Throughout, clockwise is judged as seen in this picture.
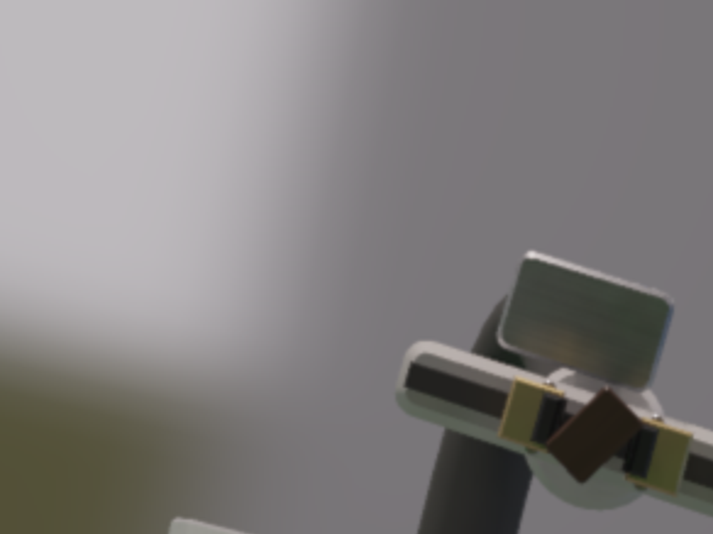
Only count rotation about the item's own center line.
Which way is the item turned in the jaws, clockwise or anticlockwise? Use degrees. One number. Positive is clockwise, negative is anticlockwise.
29
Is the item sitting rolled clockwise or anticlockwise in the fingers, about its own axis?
clockwise
